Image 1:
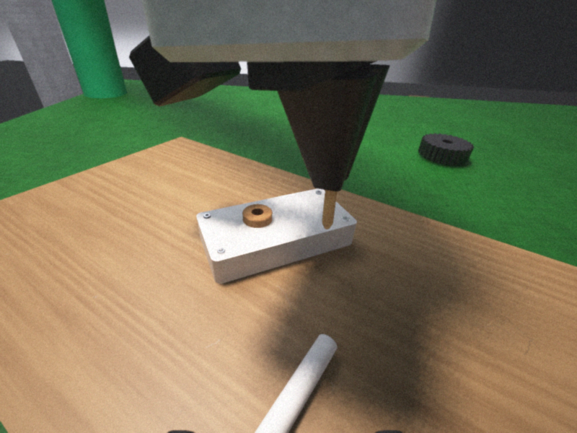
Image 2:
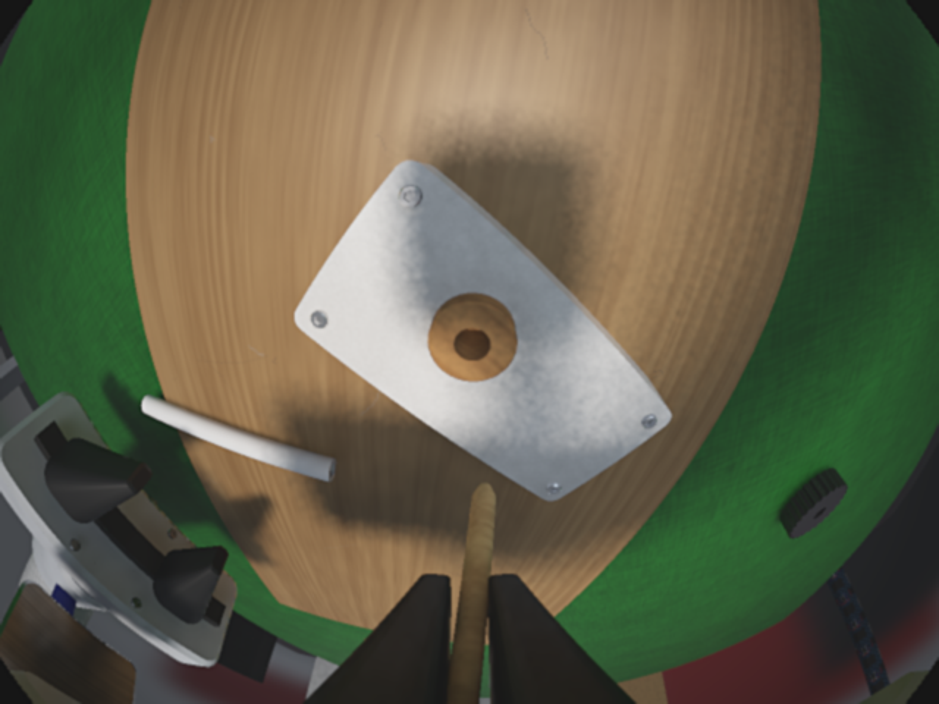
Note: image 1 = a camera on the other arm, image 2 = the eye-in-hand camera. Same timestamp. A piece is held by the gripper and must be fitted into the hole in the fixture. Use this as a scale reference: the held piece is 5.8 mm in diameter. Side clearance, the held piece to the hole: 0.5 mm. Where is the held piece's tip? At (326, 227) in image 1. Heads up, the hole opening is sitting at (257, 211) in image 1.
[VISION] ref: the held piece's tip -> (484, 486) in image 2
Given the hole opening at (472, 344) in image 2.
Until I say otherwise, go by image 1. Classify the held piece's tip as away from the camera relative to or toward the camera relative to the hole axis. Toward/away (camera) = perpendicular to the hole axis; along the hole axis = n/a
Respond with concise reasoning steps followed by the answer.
Image 1: tip at (326, 227), hole at (257, 211)
Image 2: tip at (484, 486), hole at (472, 344)
Let g be the gap along the axis, d the offset away from image 1's camera, and s the offset to the right in image 1
s ≈ 37.9 mm
In image 1 it looks -8.9 mm out along the axis: 0.82 g + 0.56 d - 0.08 s = -8.9
In image 2 it looks 6.3 mm across the axis (right is positive): 0.91 d + 0.42 s = 6.3
Solving: g = 0.1 mm, d = -10.6 mm
Final answer: Toward
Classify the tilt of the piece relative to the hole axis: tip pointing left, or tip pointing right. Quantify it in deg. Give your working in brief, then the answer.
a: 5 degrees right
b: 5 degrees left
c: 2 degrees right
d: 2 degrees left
Tip at (326, 227)
20 mm back along its center line: (330, 195)
If it were straight, that would be at (332, 194)
The difference has a component of 1.7 px left
At about 2.09 px/mm, that's 1.7 / 2.09 = 0.8 mm
Its tail end leans asin(0.8 / 20) = 2° that way, so its tip points right
Final answer: c
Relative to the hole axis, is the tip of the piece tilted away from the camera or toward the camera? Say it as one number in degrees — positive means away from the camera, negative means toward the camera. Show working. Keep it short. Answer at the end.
If it were straight, the piece would be seen about 53° from end-on
It's seen about 51° from end-on
Its tail end leans 53 - 51 = 2° toward the camera, so its tip points away from the camera
Final answer: 2
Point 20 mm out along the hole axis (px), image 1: (256, 179)
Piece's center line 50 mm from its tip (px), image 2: (462, 693)
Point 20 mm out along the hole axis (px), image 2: (466, 413)
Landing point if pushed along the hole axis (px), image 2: (484, 486)
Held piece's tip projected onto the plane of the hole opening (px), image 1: (326, 227)
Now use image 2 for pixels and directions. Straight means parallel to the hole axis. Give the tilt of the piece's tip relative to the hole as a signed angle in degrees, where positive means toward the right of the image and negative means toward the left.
+3°
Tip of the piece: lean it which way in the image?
Left
